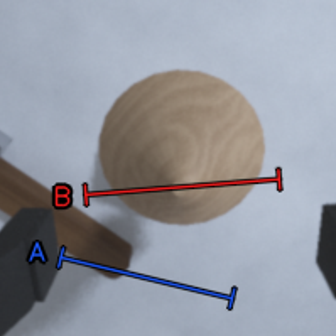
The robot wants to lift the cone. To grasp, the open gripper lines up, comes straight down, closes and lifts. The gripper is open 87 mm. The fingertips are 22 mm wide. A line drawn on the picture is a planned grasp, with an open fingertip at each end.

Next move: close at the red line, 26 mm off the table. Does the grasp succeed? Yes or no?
No
